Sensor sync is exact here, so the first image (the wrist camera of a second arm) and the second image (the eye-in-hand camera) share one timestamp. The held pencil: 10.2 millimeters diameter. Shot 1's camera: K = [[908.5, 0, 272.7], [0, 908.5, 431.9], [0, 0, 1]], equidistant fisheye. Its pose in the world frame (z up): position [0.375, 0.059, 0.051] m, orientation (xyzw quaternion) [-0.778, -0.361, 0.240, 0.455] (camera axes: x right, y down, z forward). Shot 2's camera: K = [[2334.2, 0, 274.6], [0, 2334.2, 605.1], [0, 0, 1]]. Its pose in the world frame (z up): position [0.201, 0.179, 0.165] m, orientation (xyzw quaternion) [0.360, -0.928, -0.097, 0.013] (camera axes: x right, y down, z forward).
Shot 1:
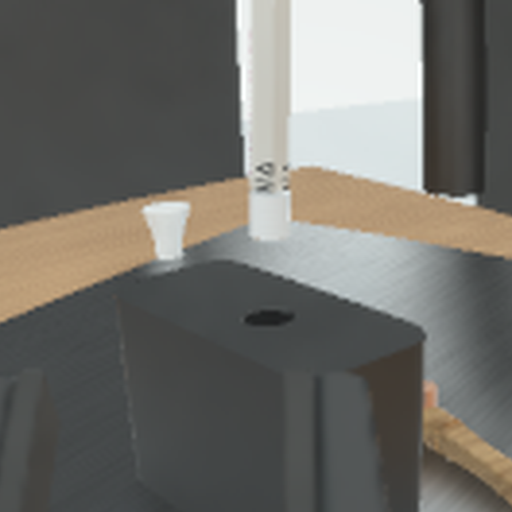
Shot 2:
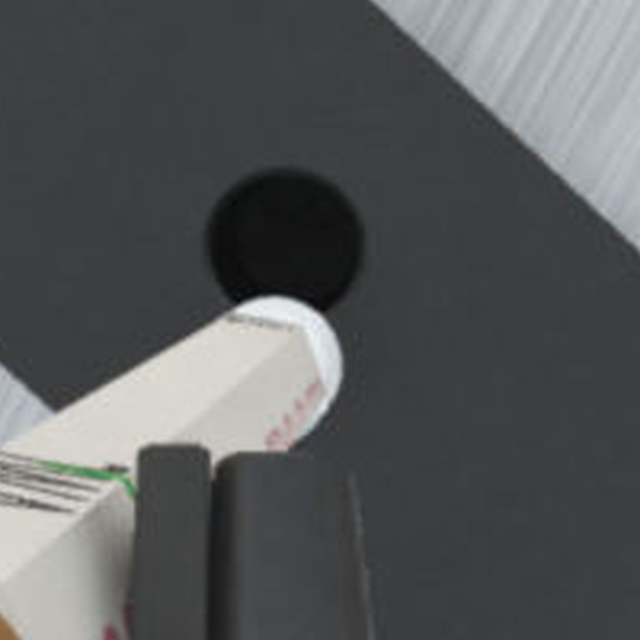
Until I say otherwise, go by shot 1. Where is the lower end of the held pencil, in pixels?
(269, 238)

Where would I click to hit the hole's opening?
(268, 316)

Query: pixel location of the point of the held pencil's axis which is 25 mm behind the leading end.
(269, 142)

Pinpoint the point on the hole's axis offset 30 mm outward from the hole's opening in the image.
(262, 202)

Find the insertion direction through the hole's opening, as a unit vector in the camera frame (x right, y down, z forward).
[0.04, 0.88, 0.47]

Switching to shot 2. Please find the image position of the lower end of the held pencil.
(275, 364)

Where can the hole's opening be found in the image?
(284, 250)

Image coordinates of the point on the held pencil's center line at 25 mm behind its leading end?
(239, 397)

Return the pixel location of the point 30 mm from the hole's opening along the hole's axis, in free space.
(266, 267)

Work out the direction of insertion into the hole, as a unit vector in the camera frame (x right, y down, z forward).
[0.05, -0.19, 0.98]

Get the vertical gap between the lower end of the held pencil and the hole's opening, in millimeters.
18.6

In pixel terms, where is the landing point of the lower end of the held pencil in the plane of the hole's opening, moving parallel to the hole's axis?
(285, 345)

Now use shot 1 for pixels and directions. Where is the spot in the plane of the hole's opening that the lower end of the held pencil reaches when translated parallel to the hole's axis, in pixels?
(272, 306)

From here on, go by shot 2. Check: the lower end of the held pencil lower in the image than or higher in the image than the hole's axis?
Lower

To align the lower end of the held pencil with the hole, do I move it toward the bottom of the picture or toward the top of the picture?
Up

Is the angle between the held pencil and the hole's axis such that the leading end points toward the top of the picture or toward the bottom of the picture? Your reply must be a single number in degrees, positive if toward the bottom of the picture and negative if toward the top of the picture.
0.0

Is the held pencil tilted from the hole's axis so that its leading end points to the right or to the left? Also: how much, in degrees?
2.8° right

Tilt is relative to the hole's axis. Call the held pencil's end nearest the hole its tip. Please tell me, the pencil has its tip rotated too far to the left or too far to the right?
Too far to the right.

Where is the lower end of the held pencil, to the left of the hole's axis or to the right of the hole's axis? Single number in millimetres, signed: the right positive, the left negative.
+0.1

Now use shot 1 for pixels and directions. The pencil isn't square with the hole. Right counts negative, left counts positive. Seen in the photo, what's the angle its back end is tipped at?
-2.7°

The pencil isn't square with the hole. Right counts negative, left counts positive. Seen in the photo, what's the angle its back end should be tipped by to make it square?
2.7°
